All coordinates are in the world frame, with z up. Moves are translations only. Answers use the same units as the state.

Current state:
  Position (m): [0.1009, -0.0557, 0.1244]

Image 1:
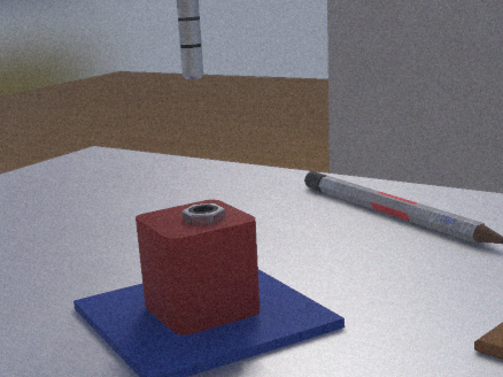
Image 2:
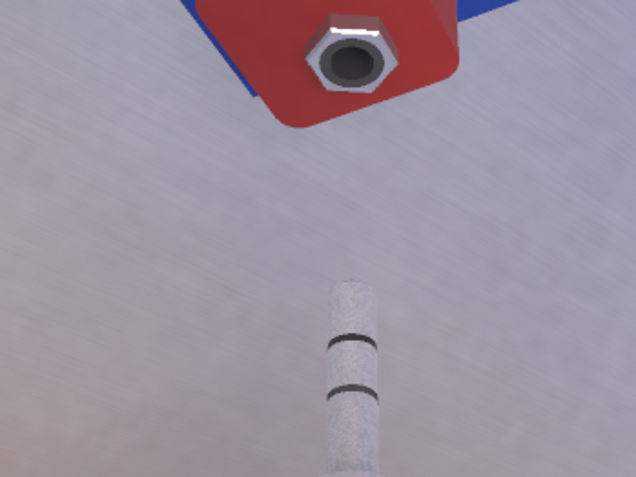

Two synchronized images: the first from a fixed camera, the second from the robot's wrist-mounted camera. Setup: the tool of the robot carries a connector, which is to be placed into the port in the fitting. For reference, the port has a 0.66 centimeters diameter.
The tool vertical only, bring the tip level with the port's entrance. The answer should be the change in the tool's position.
[0.0000, 0.0000, -0.0407]
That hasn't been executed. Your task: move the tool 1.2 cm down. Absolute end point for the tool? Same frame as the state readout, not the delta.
[0.1009, -0.0557, 0.1124]
